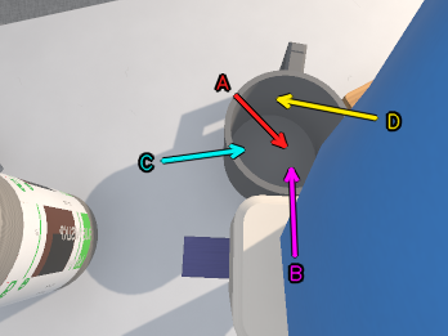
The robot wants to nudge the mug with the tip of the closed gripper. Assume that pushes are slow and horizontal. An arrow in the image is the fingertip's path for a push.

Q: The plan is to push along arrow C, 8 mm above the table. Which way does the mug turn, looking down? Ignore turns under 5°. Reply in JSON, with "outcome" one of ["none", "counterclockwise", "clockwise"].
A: {"outcome": "none"}
